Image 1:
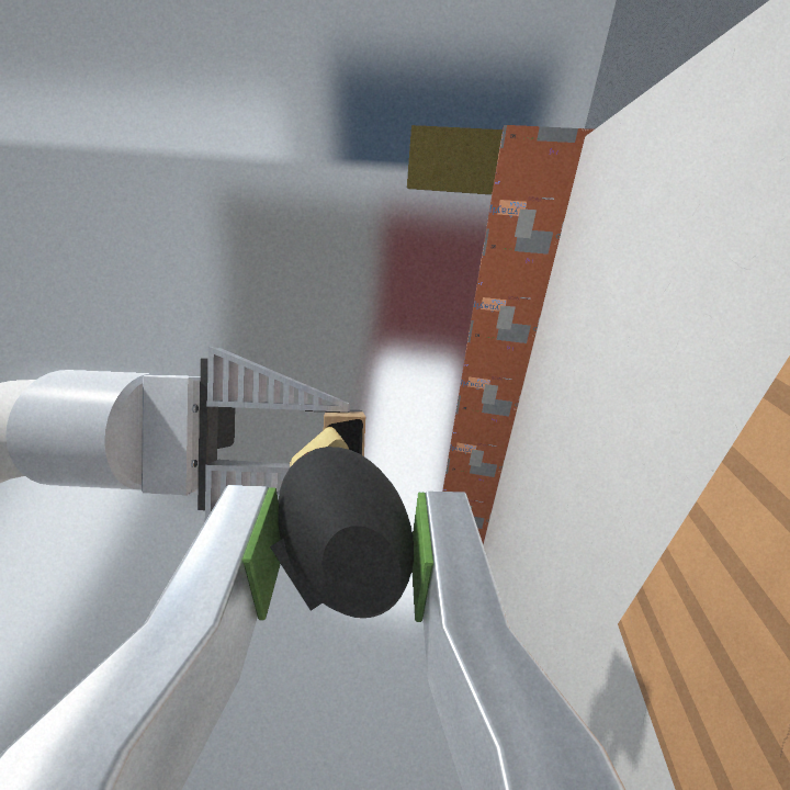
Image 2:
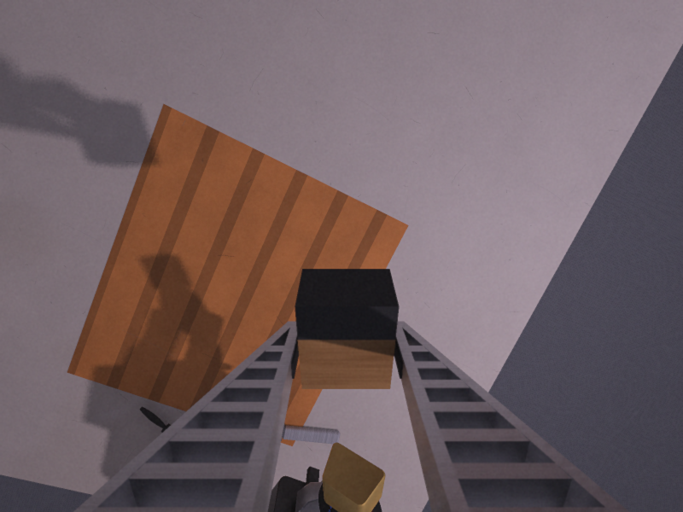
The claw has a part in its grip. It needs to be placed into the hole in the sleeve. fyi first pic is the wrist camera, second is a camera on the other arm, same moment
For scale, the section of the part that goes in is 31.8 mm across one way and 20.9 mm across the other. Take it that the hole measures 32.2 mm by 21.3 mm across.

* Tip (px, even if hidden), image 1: [328, 473]
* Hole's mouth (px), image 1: [343, 446]
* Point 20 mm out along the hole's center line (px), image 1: [344, 453]
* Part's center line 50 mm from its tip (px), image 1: [346, 524]
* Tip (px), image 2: [350, 473]
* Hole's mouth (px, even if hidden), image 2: [345, 366]
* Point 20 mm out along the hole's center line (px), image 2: [345, 397]
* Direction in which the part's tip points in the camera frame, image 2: [0.00, -0.80, -0.59]
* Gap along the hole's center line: 72 mm
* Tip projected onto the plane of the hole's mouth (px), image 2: [353, 378]
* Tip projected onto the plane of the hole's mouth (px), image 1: [332, 440]
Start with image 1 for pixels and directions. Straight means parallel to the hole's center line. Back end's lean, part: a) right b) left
a
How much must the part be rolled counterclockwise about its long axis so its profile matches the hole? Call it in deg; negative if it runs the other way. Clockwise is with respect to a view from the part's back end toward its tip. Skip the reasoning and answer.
-30
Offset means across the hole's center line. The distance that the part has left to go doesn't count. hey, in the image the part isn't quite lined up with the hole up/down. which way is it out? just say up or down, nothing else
up
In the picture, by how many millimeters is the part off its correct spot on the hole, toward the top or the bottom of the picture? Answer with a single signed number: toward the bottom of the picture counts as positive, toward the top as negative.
-3 mm
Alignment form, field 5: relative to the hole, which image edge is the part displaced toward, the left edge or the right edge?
Left edge
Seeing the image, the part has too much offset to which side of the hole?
The left
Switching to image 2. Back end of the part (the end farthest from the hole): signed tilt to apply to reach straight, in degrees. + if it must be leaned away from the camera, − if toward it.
-7°
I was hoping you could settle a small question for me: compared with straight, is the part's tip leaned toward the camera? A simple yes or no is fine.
Yes
